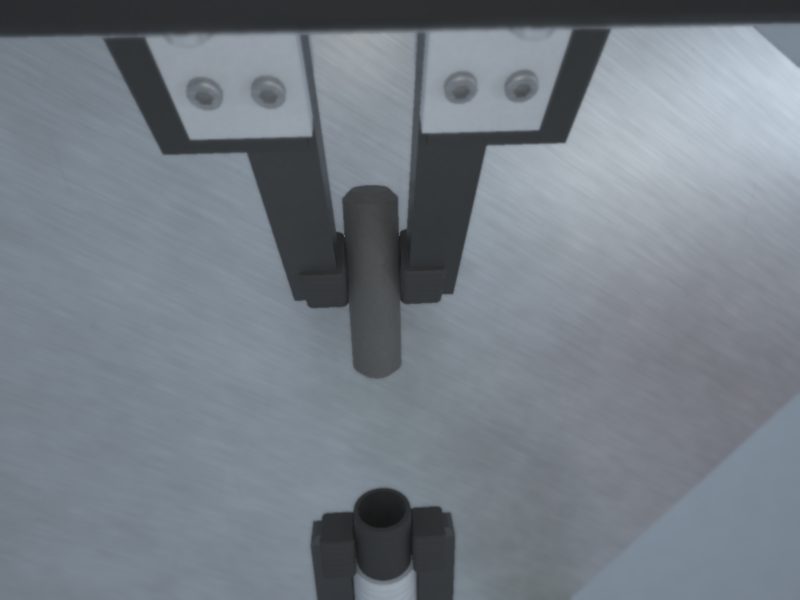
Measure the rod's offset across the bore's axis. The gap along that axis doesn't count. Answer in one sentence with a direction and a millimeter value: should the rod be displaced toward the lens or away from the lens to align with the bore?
It should be displaced 1.5 mm away from the lens.
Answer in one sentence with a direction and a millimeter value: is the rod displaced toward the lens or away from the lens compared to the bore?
It is displaced 1.5 mm toward the lens.
